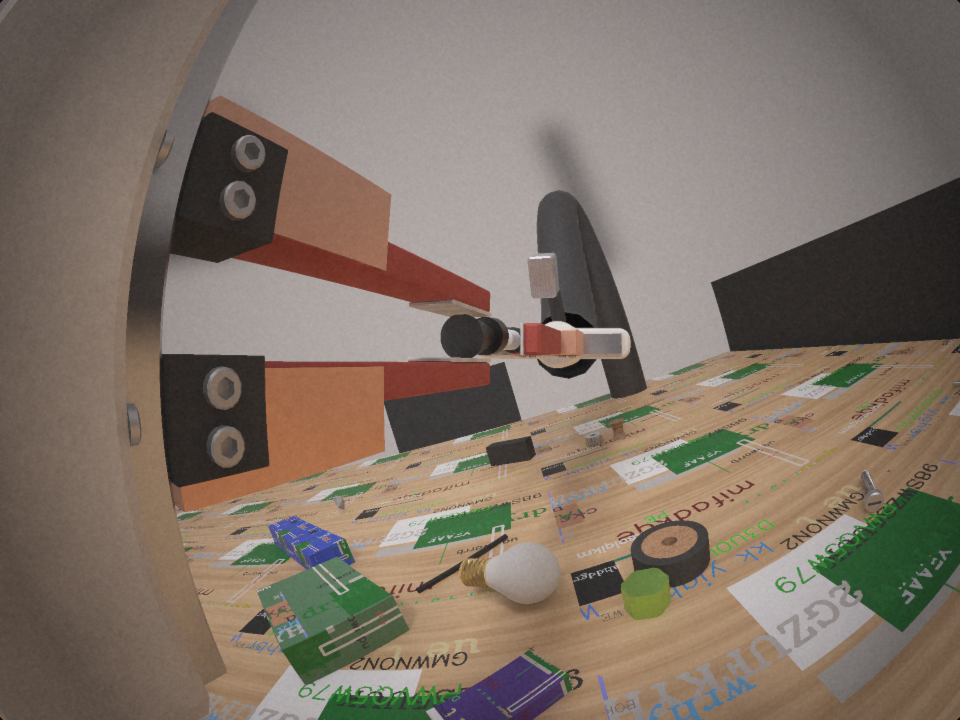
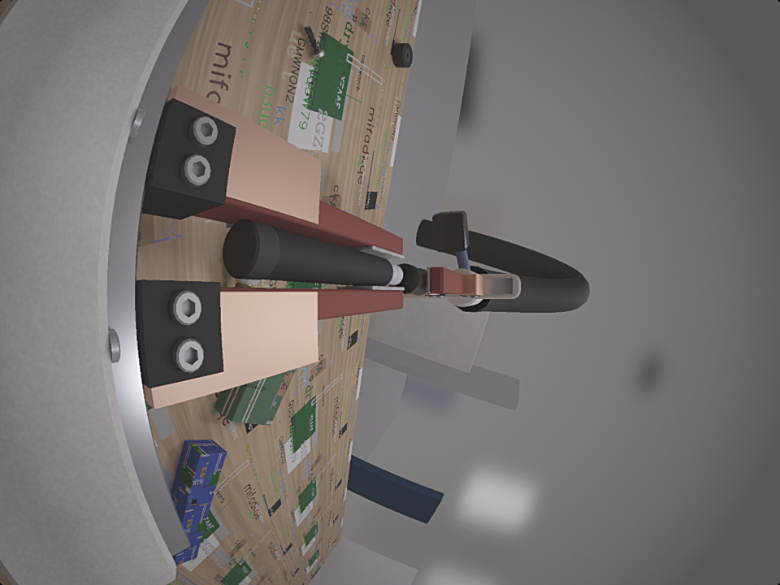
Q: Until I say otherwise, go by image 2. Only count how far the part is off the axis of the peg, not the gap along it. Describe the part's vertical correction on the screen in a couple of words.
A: Move it up
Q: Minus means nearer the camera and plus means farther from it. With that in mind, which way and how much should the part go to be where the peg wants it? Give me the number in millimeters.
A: +1.3 mm
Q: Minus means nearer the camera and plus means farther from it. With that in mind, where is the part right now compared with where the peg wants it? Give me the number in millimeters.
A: -1.3 mm
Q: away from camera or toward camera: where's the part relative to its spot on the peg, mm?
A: toward camera, 1.3 mm
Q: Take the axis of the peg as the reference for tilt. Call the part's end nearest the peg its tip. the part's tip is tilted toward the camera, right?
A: yes
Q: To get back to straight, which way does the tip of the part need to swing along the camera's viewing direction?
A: Away from the camera
